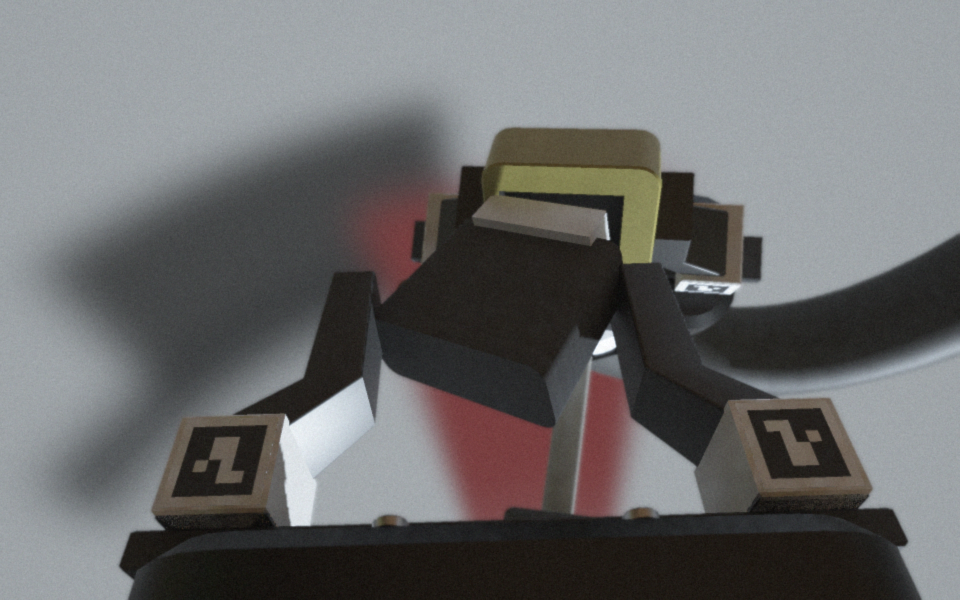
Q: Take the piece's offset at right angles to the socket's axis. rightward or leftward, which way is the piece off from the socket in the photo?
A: leftward
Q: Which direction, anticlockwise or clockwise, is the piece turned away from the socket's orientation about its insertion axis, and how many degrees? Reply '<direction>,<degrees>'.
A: anticlockwise,9
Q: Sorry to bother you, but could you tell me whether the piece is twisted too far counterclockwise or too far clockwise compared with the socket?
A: Counterclockwise
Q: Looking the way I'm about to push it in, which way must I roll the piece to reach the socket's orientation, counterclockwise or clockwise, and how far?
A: Clockwise, 9°.
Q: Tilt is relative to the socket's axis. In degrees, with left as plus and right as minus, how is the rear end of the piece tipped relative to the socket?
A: +21°
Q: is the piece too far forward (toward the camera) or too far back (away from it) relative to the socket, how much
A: too far forward, 3.7 mm
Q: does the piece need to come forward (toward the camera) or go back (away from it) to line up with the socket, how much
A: back, 3.7 mm
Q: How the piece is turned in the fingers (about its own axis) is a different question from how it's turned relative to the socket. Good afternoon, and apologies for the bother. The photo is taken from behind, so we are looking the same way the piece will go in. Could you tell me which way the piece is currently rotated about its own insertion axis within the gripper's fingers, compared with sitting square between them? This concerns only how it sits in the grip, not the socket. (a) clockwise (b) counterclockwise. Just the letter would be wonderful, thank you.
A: b
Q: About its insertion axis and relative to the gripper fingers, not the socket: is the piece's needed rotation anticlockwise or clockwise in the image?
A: clockwise
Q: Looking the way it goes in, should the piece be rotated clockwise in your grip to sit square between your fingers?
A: Yes
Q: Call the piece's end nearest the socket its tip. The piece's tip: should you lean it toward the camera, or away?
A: away
